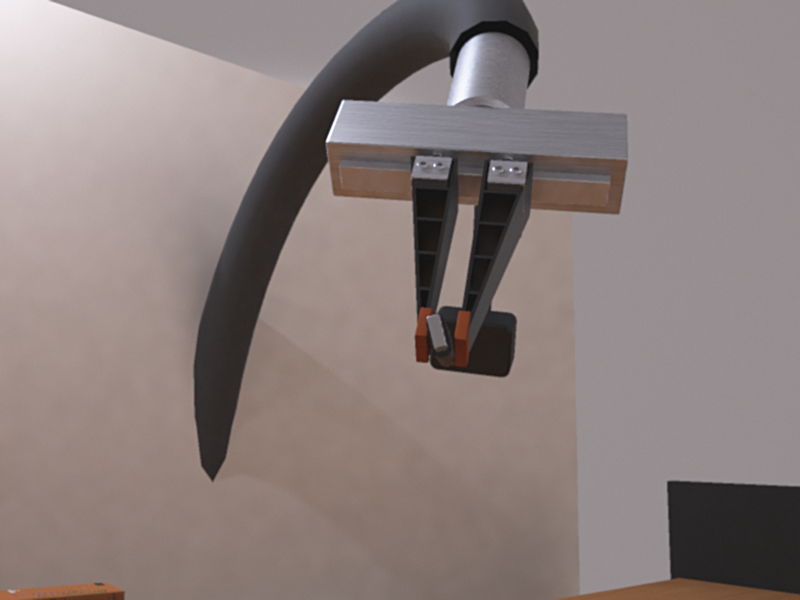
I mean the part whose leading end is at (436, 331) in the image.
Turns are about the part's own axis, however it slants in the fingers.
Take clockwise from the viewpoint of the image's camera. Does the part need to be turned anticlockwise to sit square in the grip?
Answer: no
